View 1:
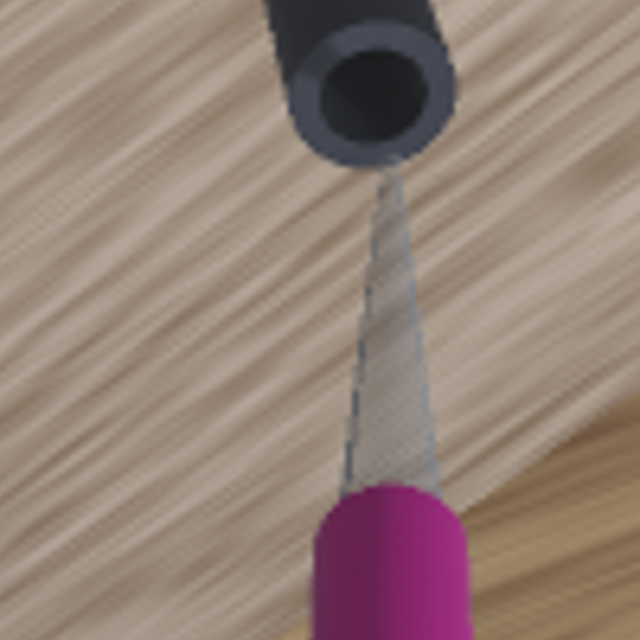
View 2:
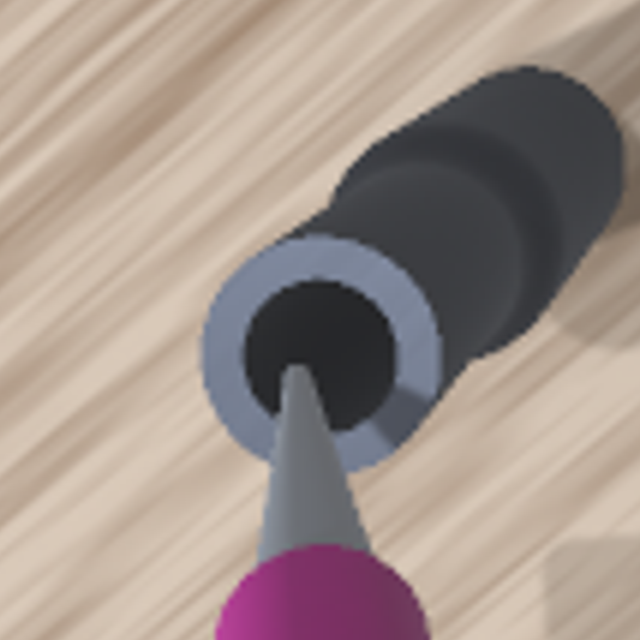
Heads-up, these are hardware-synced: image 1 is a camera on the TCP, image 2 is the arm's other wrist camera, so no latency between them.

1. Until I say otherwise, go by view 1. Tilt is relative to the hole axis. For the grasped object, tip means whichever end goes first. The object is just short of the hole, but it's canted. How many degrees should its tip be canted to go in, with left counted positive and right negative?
+7.4°
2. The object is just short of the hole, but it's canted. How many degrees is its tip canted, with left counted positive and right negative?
-7.4°
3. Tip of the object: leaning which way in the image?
Right
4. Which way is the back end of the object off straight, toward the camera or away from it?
Toward the camera, by 8.5°.
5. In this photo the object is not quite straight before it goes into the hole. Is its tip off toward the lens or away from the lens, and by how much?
Away from the lens, 8.5°
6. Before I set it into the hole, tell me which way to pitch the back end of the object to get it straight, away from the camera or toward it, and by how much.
Away from the camera by 8.5°
